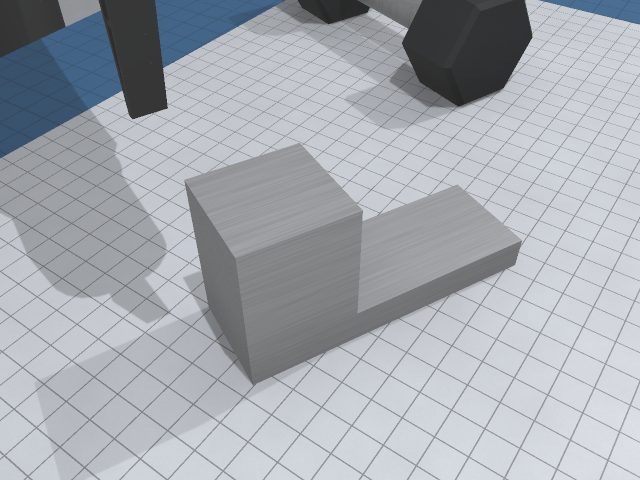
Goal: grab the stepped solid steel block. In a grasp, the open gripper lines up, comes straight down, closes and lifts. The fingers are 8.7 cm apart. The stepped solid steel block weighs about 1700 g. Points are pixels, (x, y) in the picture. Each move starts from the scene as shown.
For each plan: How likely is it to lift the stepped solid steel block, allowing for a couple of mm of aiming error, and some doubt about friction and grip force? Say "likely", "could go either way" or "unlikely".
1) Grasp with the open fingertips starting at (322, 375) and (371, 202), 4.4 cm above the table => unlikely
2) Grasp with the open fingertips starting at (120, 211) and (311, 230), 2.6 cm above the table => unlikely
